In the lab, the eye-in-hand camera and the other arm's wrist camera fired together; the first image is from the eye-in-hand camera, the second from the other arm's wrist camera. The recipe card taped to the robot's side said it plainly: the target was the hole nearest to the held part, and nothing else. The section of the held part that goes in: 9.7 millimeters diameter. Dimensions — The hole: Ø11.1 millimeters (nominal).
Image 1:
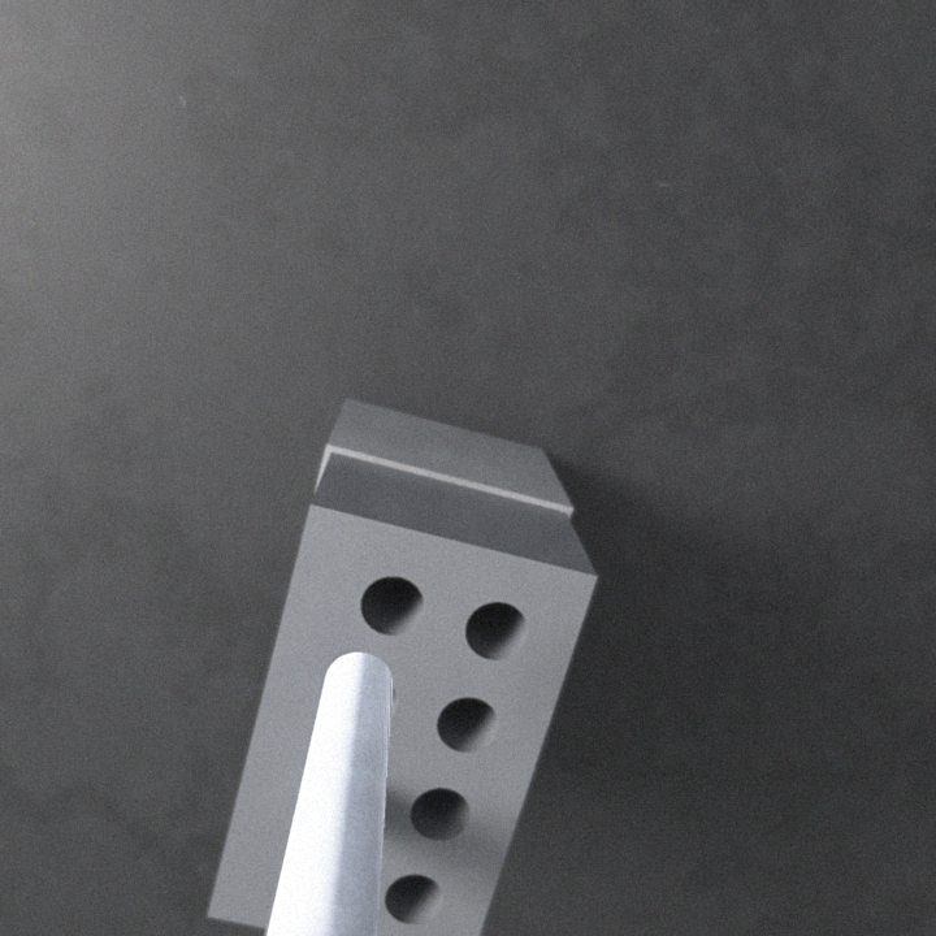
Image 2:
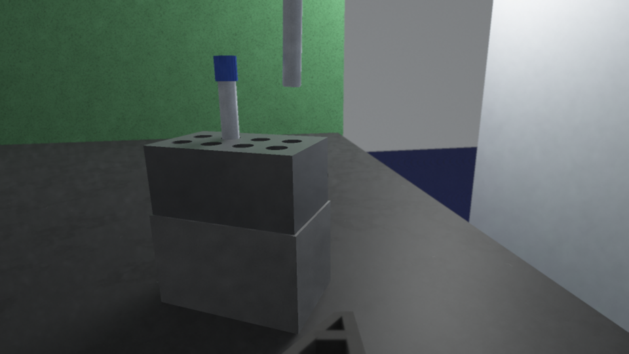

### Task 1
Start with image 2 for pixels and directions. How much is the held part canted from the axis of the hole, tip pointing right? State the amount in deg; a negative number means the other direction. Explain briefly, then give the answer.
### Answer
Tip at (291, 86)
30 mm back along its center line: (292, 25)
If it were straight, that would be at (290, 25)
The difference has a component of 2.3 px right
At about 1.99 px/mm, that's 2.3 / 1.99 = 1.2 mm
Its tail end leans asin(1.2 / 30) = 2° that way, so its tip points left
Answer: -2
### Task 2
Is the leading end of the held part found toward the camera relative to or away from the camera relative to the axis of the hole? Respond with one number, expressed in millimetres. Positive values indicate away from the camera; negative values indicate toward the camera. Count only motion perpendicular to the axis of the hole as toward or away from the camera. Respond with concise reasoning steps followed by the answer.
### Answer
Image 2: tip at (291, 86), hole at (291, 141)
Image 1: tip at (359, 681), hole at (392, 606)
Let g be the gap along the axis, d the offset away from image 2's camera, and s the offset to the right in image 2
s ≈ 0.7 mm
In image 2 it looks 28.5 mm out along the axis: 0.98 g + 0.18 d = 28.5
In image 1 it looks -3.9 mm across the axis (right is positive): -0.97 d - 0.22 s = -3.9
Solving: g = 28.4 mm, d = 3.9 mm
Answer: +3.9
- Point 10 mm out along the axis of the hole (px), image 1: (390, 629)
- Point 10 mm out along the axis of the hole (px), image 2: (291, 122)
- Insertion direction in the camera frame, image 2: [0.01, 0.96, 0.28]
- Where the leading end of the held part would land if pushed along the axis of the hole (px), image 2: (293, 140)
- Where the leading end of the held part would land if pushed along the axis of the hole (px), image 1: (370, 605)
